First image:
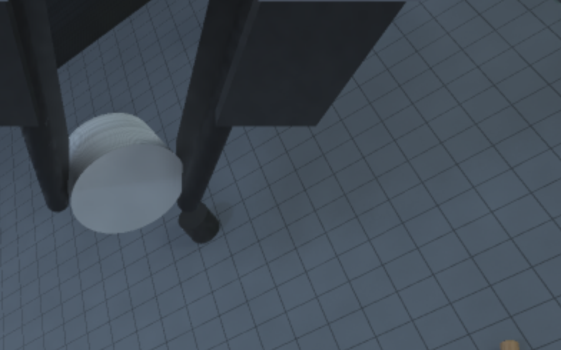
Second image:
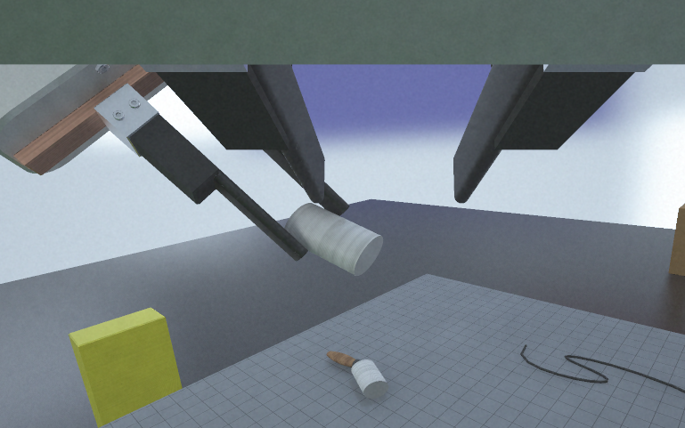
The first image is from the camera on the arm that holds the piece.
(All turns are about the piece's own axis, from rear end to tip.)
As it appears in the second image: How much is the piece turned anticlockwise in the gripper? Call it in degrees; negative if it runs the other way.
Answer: -22
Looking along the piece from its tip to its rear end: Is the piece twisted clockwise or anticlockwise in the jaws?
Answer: Clockwise
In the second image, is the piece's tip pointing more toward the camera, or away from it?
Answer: Toward
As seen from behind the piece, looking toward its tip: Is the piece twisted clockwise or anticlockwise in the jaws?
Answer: Anticlockwise
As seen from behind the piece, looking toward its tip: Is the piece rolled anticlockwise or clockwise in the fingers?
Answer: Anticlockwise
